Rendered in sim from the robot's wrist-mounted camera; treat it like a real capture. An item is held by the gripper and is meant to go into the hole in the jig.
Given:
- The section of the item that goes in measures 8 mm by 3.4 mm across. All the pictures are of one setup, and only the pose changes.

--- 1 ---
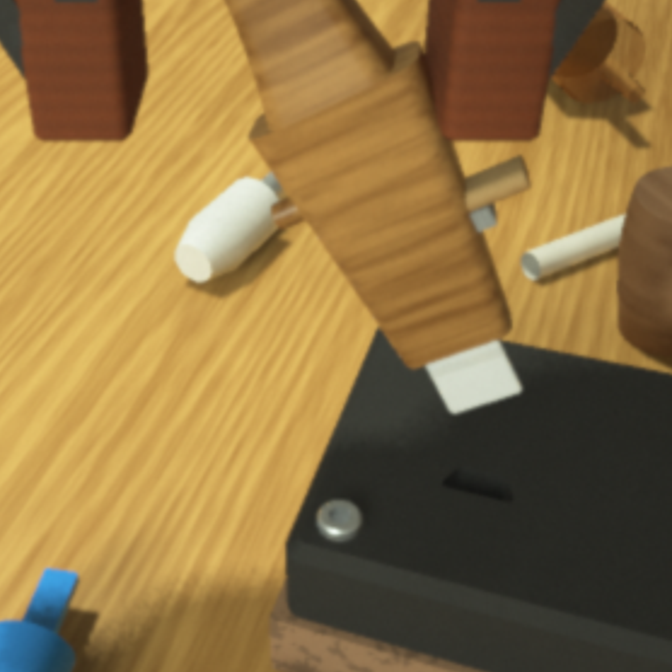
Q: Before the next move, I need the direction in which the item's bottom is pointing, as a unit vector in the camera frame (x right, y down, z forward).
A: [0.47, 0.78, 0.41]

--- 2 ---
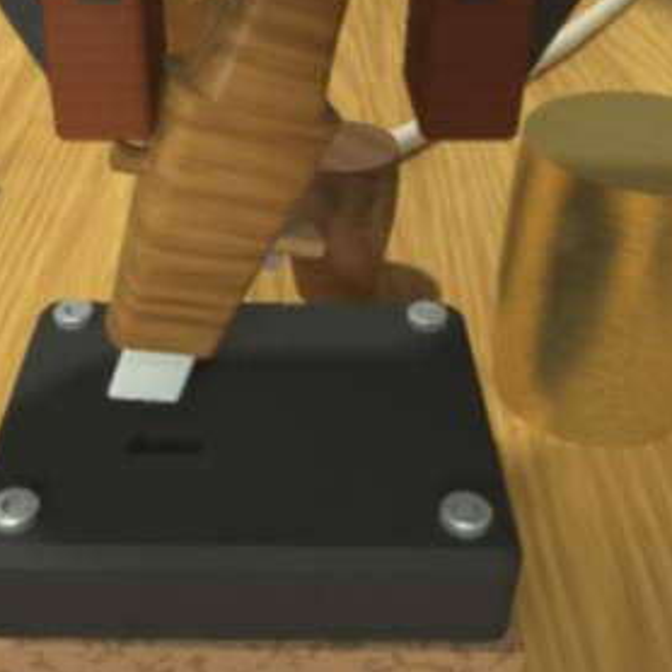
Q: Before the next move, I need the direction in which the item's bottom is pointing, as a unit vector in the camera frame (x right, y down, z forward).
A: [-0.35, 0.77, 0.53]

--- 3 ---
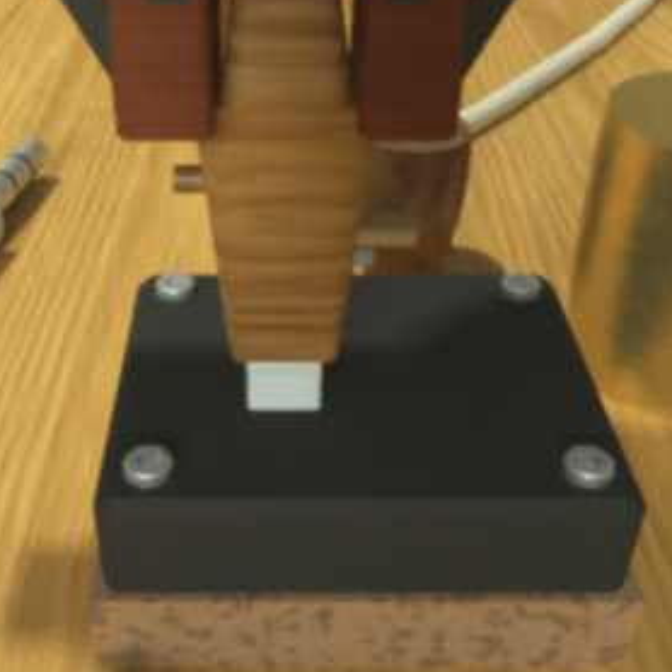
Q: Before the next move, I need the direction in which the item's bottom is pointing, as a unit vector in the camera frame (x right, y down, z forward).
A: [0.00, 0.81, 0.58]

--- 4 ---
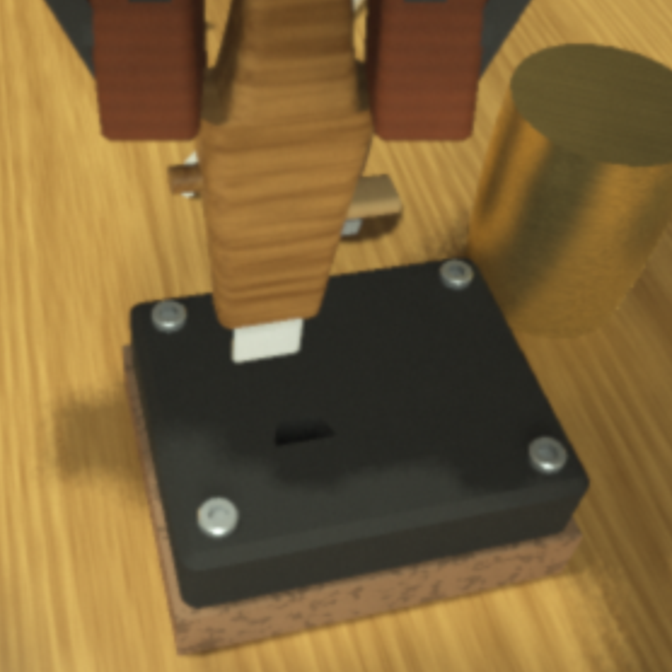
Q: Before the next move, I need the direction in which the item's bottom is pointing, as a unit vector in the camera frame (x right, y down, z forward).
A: [-0.06, 0.64, 0.76]

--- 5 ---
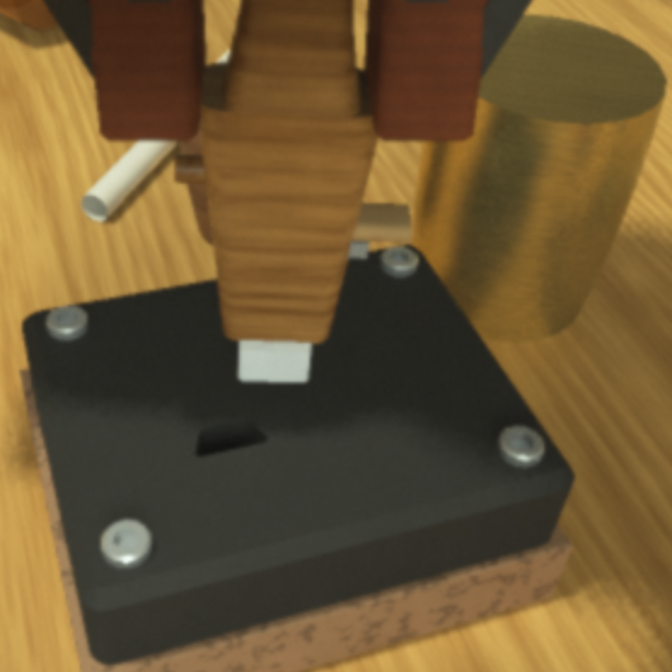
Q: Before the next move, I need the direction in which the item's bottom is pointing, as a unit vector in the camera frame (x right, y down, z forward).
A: [-0.05, 0.73, 0.69]
